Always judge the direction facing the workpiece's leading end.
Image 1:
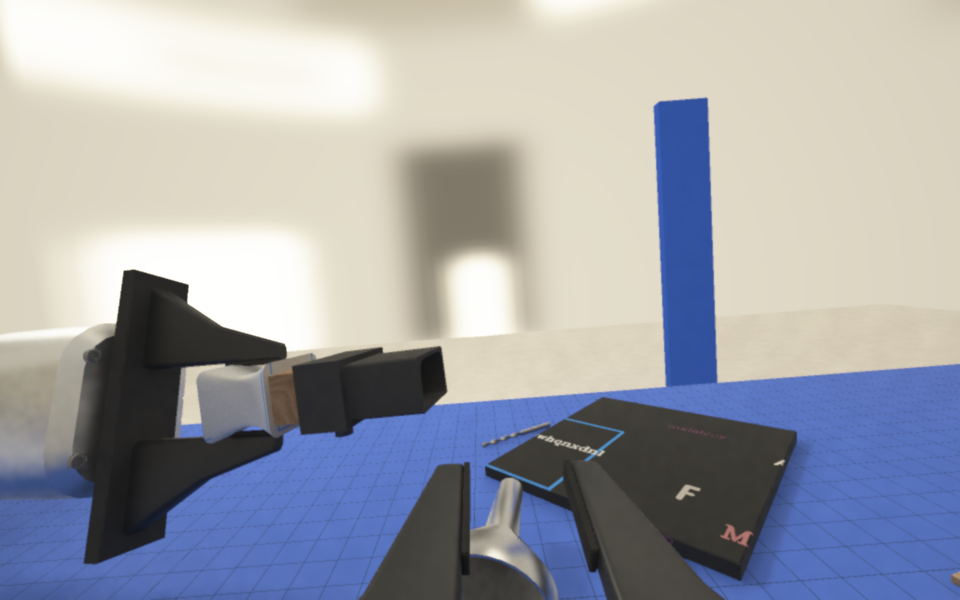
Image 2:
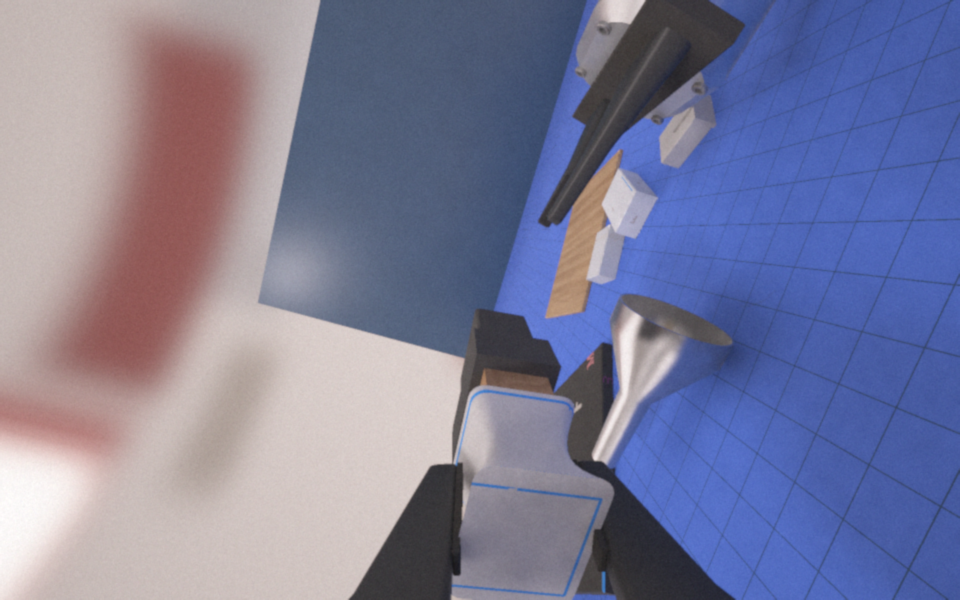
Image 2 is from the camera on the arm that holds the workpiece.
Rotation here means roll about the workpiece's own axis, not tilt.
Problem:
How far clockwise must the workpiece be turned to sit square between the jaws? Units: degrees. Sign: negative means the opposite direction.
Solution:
12
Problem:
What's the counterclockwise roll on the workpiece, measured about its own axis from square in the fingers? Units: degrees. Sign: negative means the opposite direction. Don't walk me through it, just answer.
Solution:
12
